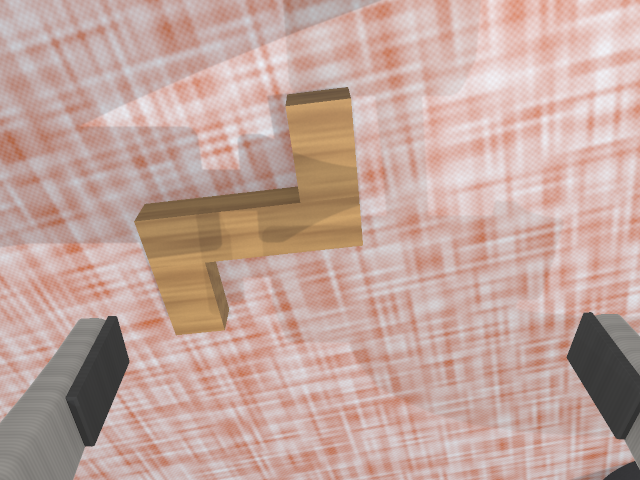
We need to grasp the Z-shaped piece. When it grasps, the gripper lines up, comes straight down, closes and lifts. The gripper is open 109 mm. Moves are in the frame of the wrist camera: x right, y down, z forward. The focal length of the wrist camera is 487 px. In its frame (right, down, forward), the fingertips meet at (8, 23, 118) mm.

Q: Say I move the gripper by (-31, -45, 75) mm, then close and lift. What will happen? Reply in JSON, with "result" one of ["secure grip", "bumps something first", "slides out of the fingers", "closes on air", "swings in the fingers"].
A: {"result": "closes on air"}

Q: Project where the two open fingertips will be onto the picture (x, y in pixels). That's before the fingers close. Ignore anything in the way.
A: (120, 185) and (397, 184)

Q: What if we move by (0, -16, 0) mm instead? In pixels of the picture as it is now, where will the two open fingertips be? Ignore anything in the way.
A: (123, 270) and (572, 268)
